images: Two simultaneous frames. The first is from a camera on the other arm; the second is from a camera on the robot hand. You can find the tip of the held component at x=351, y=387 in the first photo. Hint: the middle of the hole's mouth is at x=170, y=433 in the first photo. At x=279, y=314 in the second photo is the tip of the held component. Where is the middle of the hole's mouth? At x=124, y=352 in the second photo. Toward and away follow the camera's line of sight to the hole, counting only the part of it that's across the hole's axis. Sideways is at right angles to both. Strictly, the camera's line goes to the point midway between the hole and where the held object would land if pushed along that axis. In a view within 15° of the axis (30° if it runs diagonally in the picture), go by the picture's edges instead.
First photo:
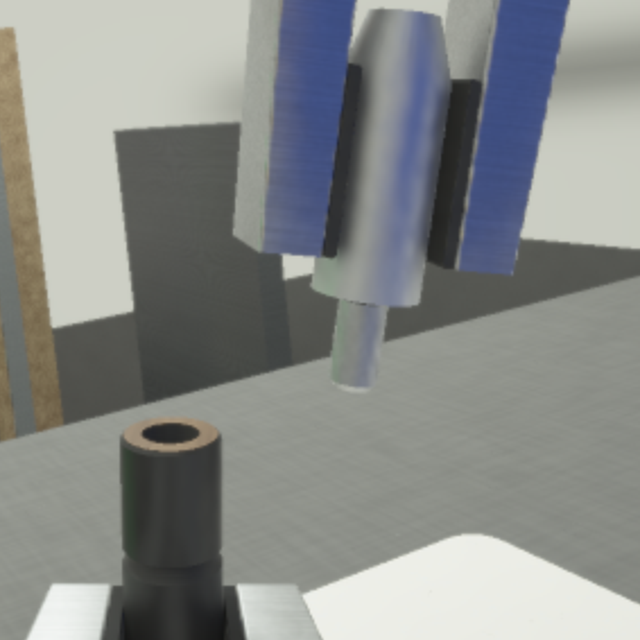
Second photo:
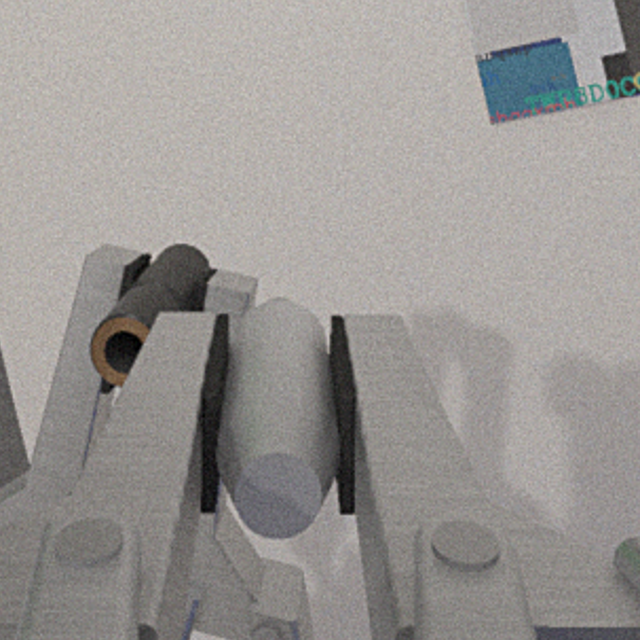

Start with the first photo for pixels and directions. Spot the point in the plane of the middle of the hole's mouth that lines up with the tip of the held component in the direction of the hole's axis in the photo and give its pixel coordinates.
x=351, y=397

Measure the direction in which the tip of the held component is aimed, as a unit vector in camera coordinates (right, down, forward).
[-0.12, 0.99, 0.11]

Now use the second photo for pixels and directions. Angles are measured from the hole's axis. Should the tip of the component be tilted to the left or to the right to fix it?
The tip should be tilted to the right.

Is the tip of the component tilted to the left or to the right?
The tip is tilted to the left.

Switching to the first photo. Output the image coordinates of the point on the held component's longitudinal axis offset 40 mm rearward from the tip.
x=401, y=35

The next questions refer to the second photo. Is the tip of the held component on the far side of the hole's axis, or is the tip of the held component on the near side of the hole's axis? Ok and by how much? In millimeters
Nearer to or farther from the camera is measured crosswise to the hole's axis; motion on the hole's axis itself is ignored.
near side, 16.7 mm

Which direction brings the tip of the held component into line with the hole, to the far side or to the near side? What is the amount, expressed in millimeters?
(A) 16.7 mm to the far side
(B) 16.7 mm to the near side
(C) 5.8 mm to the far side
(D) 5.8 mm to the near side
A

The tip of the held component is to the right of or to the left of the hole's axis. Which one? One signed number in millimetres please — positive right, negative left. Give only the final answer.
16.2

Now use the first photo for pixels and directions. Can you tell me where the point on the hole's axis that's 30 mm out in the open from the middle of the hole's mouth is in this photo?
x=166, y=144

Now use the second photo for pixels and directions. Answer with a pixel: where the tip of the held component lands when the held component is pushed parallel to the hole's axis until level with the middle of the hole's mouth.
x=280, y=311

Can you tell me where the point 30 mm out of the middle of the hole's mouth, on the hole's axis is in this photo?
x=40, y=468
